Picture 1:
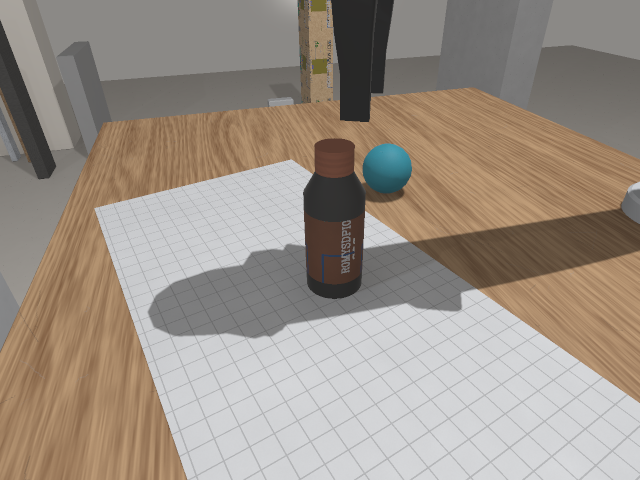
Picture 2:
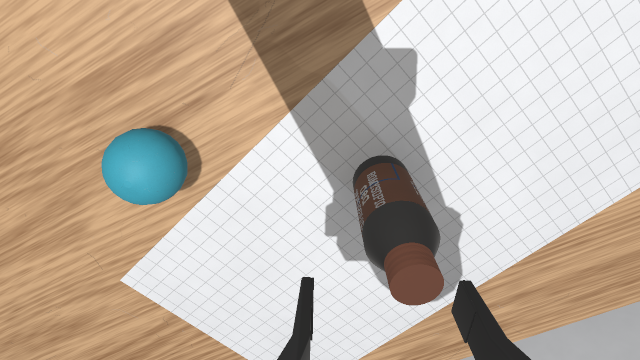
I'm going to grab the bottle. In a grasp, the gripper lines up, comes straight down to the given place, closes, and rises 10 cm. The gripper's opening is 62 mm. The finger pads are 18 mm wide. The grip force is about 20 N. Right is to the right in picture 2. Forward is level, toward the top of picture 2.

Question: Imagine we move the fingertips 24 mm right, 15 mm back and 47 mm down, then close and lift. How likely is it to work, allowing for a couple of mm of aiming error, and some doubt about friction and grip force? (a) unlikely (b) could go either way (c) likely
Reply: c

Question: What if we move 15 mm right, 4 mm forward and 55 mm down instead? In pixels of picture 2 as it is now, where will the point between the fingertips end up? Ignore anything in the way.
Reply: (394, 217)

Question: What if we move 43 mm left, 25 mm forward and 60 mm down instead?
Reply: (293, 182)

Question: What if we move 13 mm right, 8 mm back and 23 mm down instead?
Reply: (400, 272)

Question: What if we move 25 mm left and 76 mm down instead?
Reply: (325, 205)
